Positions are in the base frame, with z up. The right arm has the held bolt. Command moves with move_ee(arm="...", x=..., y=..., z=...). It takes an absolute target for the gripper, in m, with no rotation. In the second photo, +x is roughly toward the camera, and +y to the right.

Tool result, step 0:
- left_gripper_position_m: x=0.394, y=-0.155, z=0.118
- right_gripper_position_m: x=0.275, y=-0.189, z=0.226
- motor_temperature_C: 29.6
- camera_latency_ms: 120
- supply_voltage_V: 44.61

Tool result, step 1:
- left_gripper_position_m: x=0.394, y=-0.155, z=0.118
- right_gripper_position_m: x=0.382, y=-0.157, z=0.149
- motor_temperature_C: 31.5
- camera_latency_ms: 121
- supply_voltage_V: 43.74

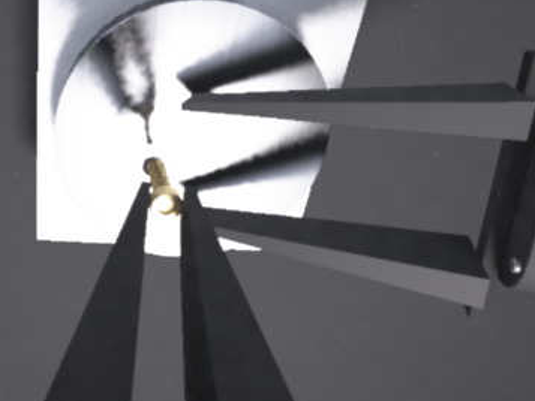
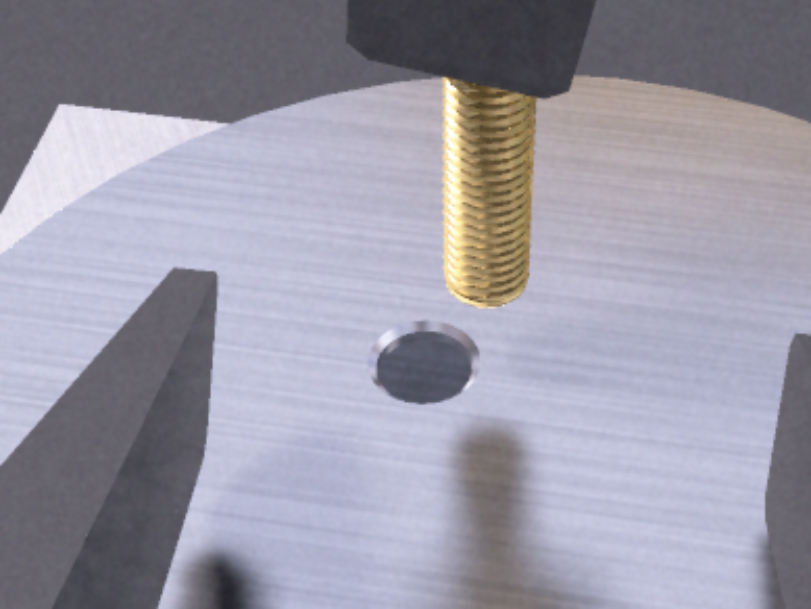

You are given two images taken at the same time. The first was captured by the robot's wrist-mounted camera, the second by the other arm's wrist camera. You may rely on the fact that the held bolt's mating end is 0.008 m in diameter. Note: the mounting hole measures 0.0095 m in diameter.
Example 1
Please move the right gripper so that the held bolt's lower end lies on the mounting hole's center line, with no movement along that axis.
move_ee(arm="right", x=0.381, y=-0.163, z=0.149)
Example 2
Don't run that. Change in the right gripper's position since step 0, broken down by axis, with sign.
x=0.107, y=0.032, z=-0.077
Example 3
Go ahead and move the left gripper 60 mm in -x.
move_ee(arm="left", x=0.334, y=-0.155, z=0.118)
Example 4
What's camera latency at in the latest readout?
121 ms
